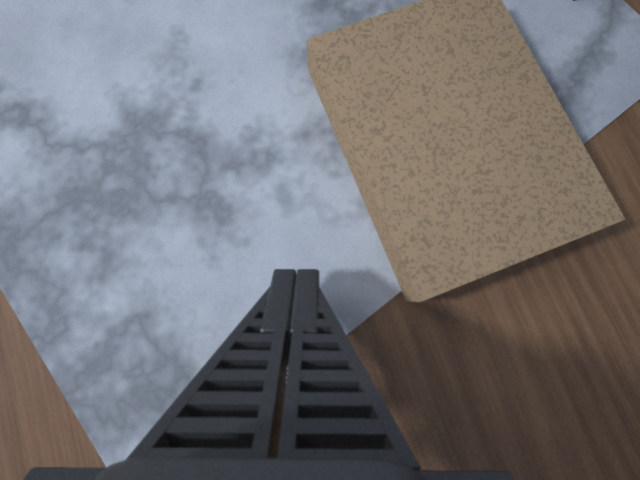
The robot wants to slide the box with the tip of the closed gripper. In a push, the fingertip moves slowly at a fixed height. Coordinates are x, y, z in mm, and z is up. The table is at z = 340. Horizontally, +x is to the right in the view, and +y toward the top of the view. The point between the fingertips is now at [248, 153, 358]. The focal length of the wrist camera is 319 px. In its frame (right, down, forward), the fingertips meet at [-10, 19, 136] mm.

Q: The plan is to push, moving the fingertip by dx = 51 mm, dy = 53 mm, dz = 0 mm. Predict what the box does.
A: It slides along with almost no turn.

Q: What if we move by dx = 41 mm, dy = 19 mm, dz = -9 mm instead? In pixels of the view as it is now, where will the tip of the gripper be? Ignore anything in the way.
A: [387, 243]

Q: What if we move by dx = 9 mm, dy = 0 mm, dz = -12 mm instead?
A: [319, 285]

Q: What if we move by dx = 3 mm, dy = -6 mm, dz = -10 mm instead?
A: [306, 298]

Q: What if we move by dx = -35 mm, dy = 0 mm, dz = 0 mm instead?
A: [214, 284]
